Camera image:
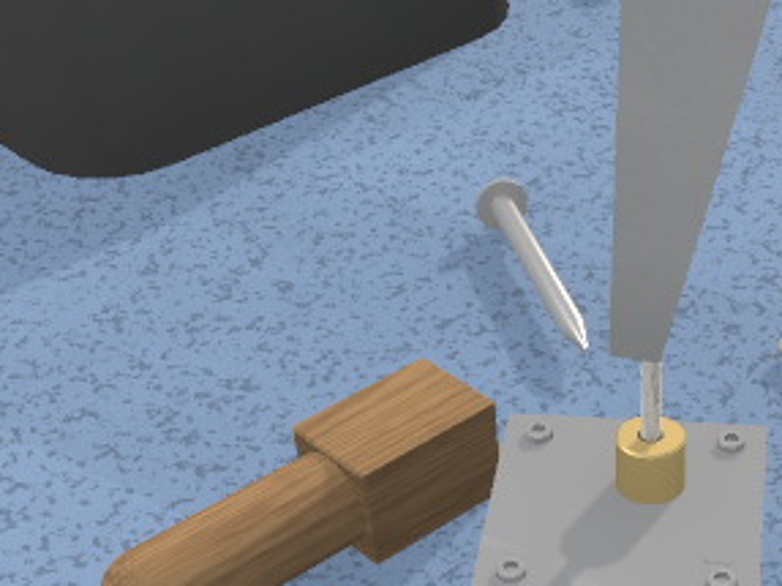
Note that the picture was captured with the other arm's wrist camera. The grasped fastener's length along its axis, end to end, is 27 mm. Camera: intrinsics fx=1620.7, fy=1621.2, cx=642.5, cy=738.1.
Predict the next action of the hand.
It's lined up and straight, so push it straight in.
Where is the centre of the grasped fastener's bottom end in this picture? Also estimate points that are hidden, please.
[650, 435]
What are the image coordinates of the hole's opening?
[650, 434]
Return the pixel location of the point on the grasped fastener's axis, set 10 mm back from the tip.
[650, 378]
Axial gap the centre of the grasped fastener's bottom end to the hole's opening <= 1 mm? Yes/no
yes
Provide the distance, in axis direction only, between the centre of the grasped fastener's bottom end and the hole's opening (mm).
0 mm
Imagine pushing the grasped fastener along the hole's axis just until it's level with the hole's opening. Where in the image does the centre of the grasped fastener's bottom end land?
[650, 436]
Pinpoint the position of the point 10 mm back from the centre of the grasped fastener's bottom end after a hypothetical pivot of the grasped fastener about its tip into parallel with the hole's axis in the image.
[650, 378]
